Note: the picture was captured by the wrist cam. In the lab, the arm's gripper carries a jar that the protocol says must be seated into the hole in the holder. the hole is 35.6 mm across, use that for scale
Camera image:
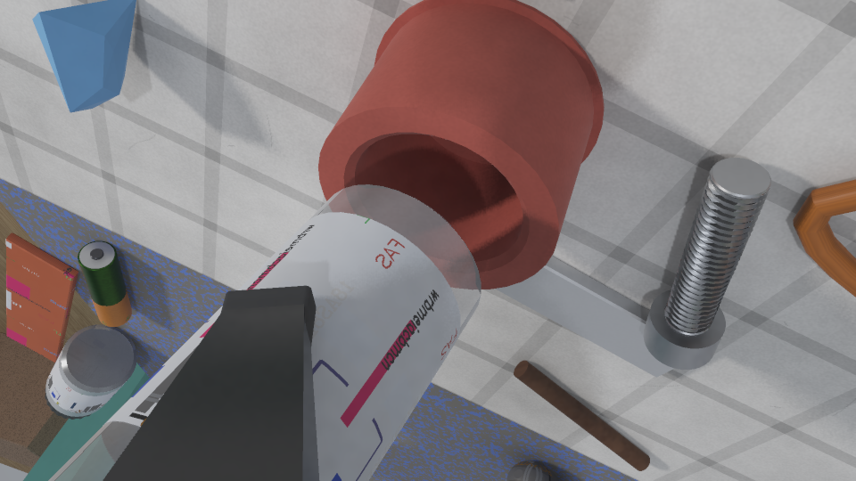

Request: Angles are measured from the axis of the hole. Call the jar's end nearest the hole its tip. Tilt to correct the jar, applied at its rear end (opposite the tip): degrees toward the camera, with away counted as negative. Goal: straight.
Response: -4°
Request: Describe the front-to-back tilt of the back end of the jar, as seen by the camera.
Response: Leaning toward the camera
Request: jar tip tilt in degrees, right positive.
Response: 10
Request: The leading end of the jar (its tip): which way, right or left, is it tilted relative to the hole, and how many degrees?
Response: Right, 10°
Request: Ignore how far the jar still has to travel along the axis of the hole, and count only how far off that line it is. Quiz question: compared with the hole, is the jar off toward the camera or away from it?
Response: Away from it
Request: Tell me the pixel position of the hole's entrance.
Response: (433, 209)
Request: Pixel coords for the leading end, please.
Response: (402, 254)
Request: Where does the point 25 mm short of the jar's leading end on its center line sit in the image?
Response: (328, 347)
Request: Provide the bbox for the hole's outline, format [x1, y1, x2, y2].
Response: [351, 139, 520, 267]
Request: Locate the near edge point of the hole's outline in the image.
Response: (461, 152)
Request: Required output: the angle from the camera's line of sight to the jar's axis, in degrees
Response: 52°
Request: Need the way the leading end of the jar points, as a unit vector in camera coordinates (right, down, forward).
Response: [0.47, -0.60, 0.65]
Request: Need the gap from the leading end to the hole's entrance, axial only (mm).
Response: 12.7 mm
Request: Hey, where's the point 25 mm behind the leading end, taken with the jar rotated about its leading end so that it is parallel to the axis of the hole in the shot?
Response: (349, 365)
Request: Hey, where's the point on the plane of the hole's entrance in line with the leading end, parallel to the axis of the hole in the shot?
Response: (425, 208)
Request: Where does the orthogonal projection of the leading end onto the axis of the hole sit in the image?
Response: (411, 256)
